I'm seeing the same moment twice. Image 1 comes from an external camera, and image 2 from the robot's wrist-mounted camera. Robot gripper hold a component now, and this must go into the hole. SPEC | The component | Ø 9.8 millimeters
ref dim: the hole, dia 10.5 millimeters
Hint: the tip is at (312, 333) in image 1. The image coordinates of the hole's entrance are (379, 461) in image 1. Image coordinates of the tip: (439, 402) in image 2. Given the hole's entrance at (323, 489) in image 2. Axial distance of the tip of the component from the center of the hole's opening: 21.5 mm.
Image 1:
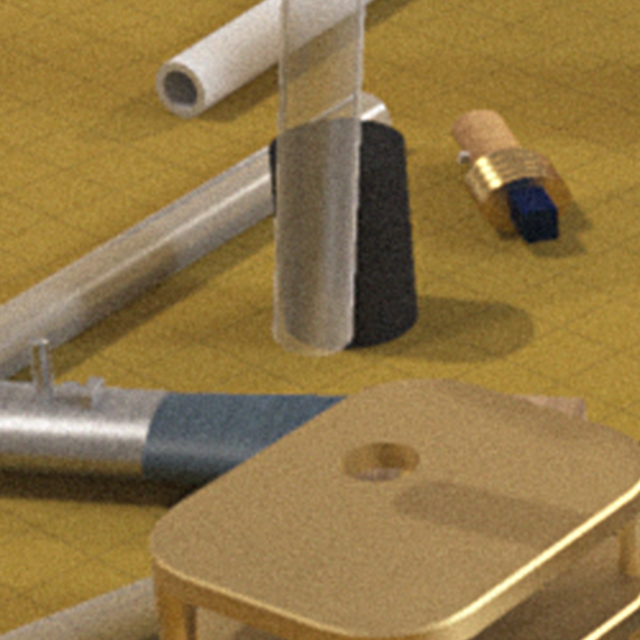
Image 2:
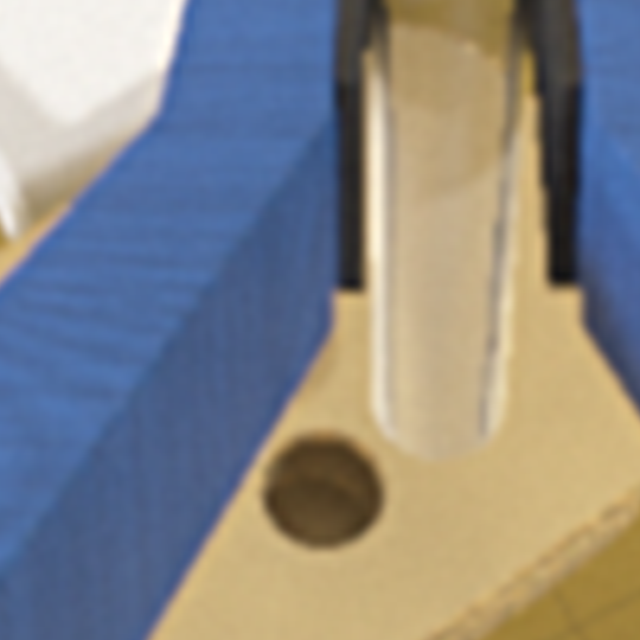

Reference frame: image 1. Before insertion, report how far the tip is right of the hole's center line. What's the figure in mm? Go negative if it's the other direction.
-7

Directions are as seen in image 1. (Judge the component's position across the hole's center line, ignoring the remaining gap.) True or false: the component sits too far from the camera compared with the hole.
False

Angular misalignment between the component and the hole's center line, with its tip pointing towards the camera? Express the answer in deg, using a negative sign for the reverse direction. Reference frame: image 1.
-10

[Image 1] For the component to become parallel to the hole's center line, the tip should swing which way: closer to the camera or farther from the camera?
Closer

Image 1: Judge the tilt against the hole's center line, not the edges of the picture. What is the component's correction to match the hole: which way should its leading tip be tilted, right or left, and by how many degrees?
Right, 6 degrees

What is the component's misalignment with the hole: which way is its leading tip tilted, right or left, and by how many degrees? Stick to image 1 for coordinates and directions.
Left, 6 degrees

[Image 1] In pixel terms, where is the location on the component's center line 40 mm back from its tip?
(320, 64)

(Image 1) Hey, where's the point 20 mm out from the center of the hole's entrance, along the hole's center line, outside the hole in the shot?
(368, 324)

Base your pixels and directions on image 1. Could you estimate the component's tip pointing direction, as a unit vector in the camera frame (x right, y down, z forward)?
[-0.11, 0.77, 0.63]

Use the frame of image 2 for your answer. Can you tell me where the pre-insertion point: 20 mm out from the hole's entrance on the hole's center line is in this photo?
(335, 438)

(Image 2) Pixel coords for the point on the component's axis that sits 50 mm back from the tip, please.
(448, 86)

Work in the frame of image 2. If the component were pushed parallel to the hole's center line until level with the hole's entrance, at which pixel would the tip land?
(418, 460)

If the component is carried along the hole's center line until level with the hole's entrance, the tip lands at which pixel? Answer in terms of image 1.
(326, 481)

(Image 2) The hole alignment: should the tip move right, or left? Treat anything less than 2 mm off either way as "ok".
Left

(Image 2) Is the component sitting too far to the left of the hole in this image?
No

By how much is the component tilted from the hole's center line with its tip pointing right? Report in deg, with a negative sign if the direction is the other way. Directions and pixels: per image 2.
+4

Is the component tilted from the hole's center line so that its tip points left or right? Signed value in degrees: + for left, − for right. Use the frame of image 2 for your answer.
-4
